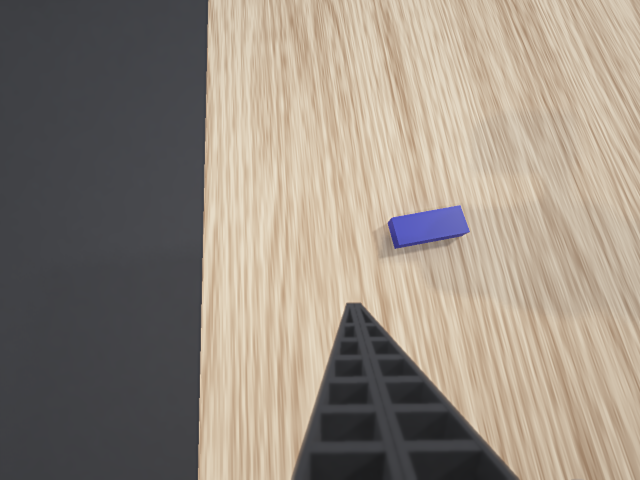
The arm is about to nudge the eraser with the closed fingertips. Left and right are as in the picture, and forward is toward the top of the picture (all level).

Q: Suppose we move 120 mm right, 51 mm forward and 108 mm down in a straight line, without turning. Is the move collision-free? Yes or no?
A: No
